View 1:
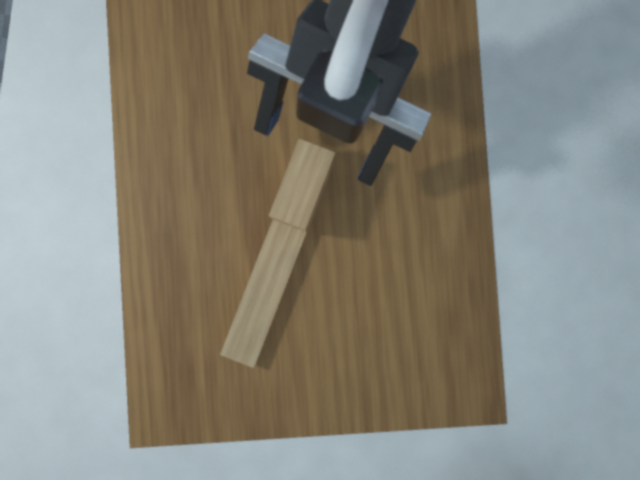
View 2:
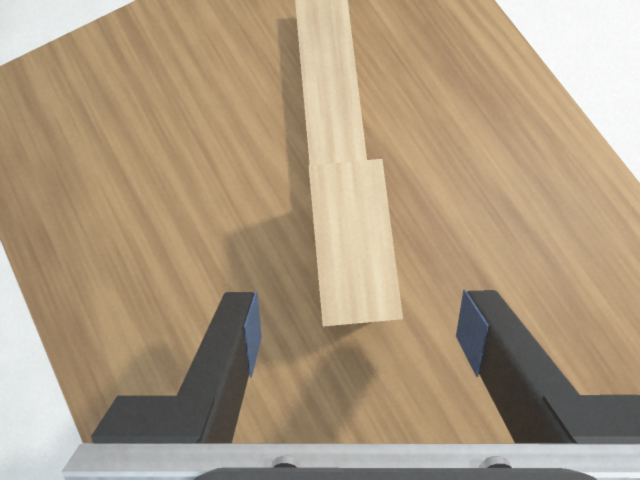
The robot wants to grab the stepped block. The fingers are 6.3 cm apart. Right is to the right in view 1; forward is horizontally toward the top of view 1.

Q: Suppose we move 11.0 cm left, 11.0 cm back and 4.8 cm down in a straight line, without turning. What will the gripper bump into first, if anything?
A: The stepped block
